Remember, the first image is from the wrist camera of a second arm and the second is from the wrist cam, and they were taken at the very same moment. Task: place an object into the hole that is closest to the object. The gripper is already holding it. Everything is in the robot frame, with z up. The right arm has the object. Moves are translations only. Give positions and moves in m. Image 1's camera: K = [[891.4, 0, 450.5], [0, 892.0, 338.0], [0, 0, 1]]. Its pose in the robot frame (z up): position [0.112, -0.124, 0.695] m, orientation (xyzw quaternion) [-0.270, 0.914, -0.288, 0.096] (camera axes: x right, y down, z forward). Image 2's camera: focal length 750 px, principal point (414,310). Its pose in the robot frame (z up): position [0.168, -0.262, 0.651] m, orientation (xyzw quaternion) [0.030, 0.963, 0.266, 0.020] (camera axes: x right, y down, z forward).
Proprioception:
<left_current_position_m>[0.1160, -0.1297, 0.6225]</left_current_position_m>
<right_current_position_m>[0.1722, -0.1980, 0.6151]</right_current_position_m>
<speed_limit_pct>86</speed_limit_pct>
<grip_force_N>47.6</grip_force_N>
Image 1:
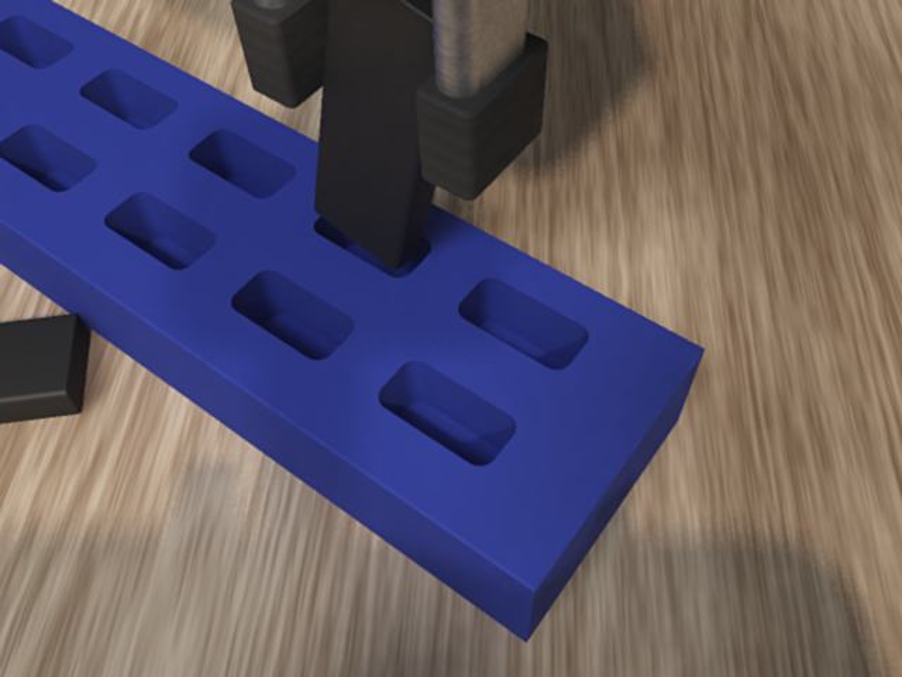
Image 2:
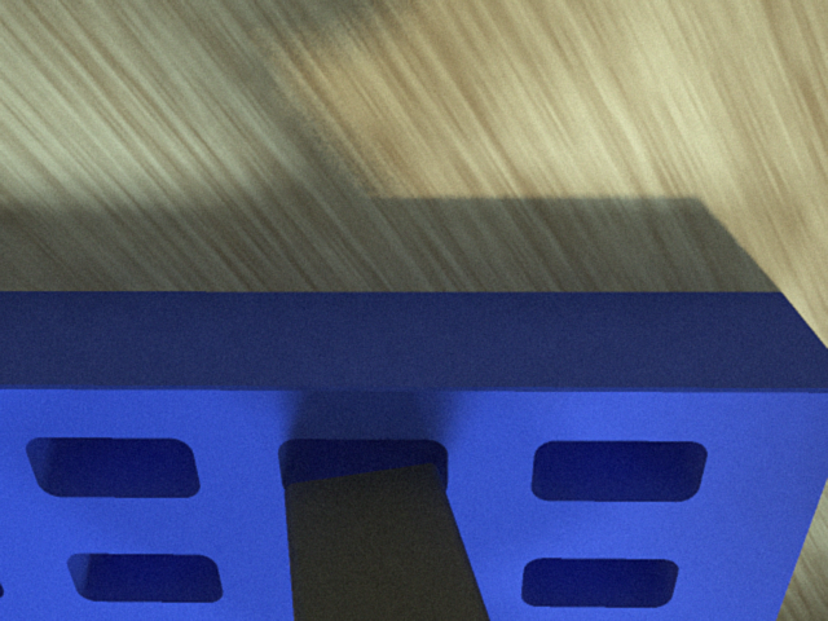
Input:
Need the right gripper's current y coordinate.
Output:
-0.1980 m
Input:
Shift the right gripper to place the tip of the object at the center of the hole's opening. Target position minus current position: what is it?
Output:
[0.0001, -0.0010, -0.0033]
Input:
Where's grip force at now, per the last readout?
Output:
47.6 N
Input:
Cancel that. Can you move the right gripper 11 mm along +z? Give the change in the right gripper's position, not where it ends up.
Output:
[0.0000, 0.0000, 0.0110]
